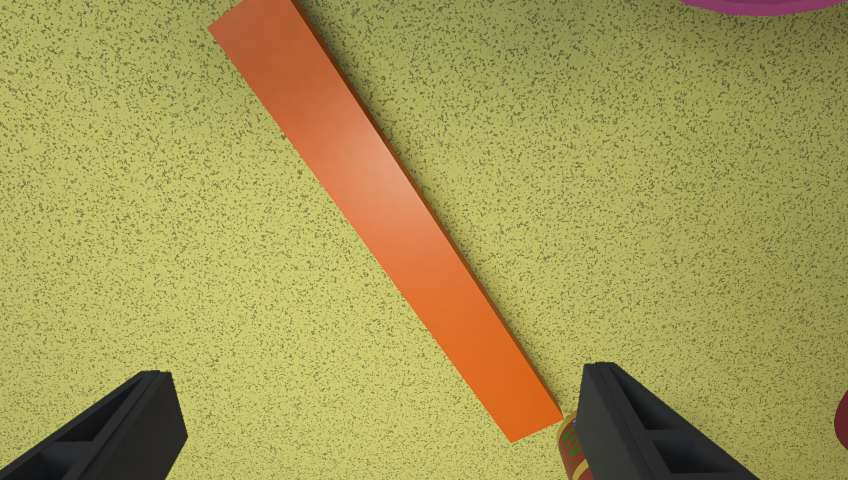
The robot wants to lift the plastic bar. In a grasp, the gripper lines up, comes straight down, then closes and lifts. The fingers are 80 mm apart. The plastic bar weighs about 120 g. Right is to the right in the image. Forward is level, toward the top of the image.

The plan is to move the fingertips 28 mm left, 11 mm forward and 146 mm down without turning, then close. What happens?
It swings in the fingers, since they grip too far from its center of mass.
